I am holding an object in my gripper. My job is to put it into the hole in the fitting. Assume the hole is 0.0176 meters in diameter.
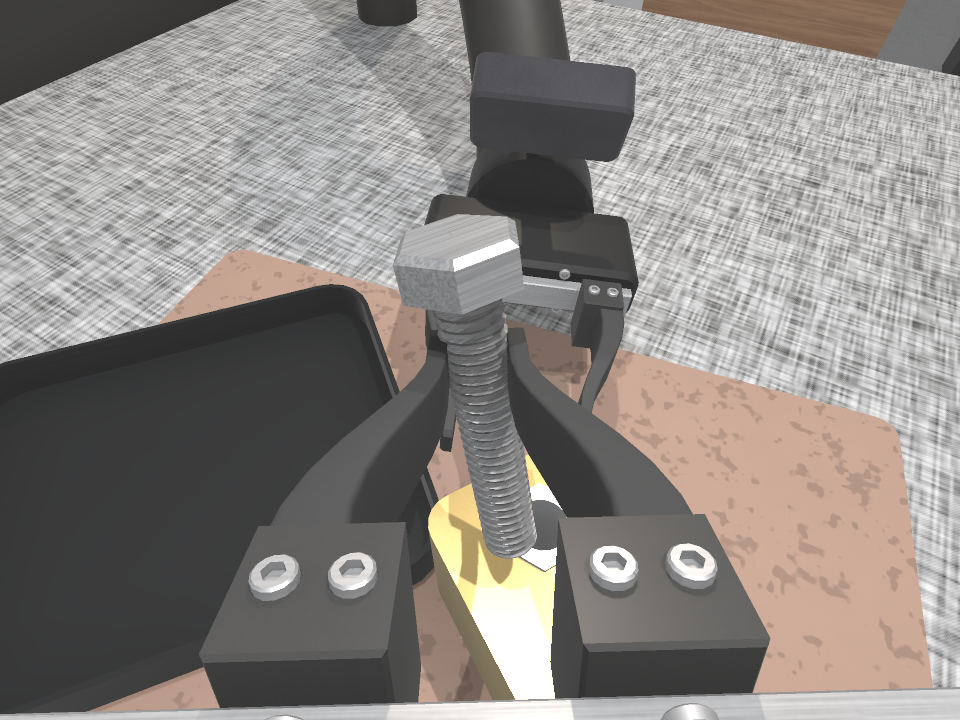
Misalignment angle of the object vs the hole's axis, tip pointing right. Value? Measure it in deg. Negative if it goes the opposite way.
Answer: 13
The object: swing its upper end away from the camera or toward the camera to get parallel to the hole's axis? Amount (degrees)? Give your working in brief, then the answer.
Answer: Tip at (510, 537)
50 mm back along its center line: (486, 405)
If it were straight, that would be at (521, 453)
The difference has a component of 45.8 px away from the camera
At about 3.62 px/mm, that's 45.8 / 3.62 = 12.7 mm
Its upper end leans asin(12.7 / 50) = 15° that way, so its tip points toward the camera
Final answer: Toward, 15°
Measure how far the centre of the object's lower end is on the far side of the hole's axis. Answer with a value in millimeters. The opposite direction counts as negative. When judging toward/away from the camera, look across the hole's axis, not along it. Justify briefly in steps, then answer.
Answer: Tip at (510, 537), hole at (542, 524)
Gap along the axis ≈ 17.5 mm
Pushed straight in, it lands at (507, 558)
Its miss has a component of 41.0 px toward the camera
Scale that way ≈ 2.97 px/mm
Offset = 41.0 / 2.97 = 13.8 mm
Final answer: -13.8
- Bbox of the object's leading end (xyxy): [486, 518, 534, 558]
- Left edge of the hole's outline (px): (516, 518)
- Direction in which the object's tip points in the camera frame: [0.15, 0.82, 0.55]
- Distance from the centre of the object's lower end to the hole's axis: 16.4 mm
